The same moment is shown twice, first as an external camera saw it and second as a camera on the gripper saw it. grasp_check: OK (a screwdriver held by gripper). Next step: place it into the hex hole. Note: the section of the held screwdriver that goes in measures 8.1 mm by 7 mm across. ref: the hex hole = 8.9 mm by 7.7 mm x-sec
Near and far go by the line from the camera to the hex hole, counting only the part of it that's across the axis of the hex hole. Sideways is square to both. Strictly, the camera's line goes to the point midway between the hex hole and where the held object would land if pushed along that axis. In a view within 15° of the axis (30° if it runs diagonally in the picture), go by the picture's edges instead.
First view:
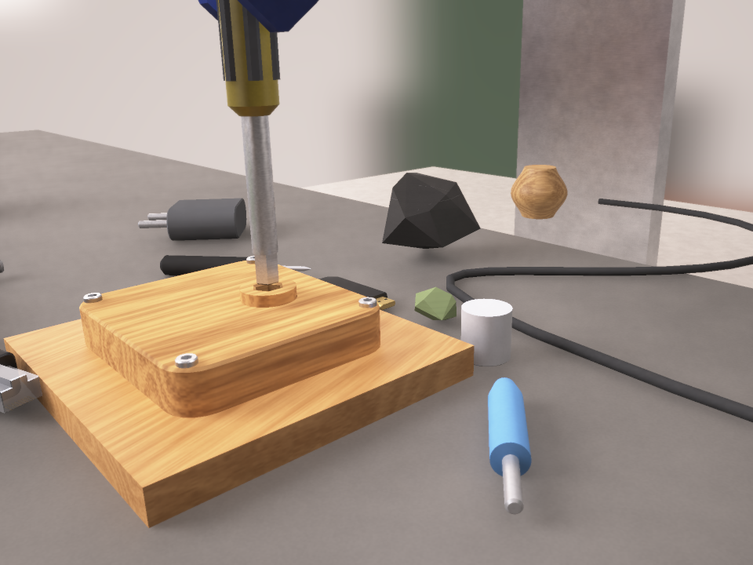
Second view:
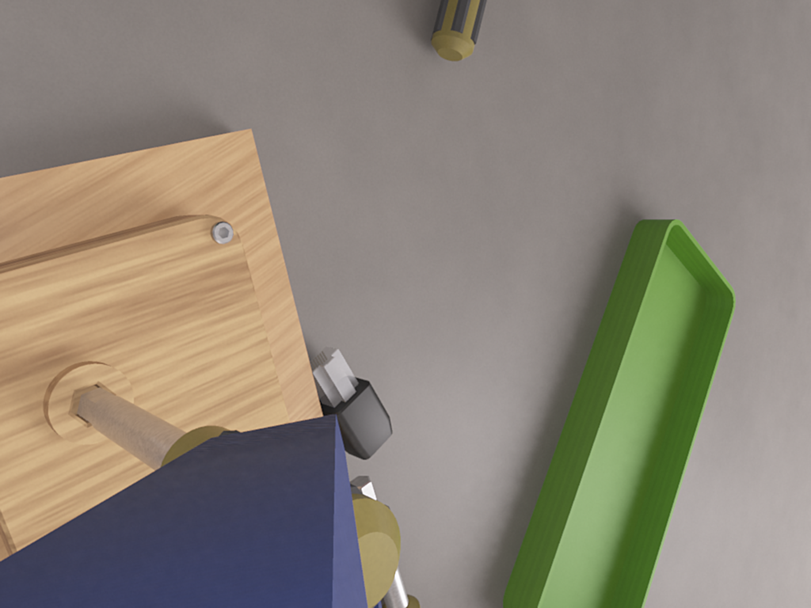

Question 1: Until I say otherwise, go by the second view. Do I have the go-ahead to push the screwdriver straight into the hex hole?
Yes. It's lined up and straight, so slide it straight in.

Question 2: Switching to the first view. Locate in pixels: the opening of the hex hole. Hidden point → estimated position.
x=267, y=286

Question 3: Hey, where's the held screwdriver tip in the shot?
x=267, y=281

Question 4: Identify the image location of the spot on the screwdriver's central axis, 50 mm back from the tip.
x=255, y=122

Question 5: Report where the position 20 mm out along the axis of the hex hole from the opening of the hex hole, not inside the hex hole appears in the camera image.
x=263, y=225

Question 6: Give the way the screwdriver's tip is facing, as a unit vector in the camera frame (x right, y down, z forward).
[0.02, 0.95, 0.31]

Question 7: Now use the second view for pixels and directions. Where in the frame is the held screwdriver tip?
x=94, y=405

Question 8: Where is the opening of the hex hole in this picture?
x=92, y=404

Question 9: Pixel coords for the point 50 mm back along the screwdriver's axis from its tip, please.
x=191, y=463

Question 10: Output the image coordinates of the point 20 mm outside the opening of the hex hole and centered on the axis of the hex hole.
x=124, y=423

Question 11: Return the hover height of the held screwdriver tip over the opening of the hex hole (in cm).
0.2 cm

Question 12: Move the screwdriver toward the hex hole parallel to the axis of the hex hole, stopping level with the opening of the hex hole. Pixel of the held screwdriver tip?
x=92, y=403

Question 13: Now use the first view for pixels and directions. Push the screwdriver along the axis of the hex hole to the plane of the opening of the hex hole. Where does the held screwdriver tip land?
x=268, y=286
